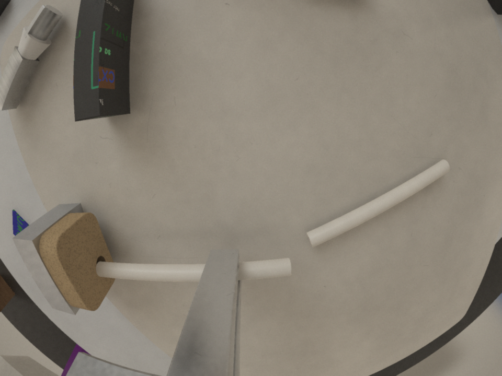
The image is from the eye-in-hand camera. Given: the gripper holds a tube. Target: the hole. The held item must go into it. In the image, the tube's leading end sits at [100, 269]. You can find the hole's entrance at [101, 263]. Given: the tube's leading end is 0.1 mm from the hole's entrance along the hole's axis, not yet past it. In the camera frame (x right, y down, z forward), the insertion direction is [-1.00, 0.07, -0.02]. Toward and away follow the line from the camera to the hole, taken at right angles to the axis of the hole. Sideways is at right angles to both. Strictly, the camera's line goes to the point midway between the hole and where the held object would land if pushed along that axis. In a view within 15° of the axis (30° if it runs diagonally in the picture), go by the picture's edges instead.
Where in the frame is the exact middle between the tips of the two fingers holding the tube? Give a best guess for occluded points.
[227, 262]
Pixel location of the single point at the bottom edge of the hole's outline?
[101, 272]
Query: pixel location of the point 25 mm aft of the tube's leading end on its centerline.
[132, 271]
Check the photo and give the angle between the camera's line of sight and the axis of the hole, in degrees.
52°
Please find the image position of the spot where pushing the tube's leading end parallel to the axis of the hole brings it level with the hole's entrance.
[100, 269]
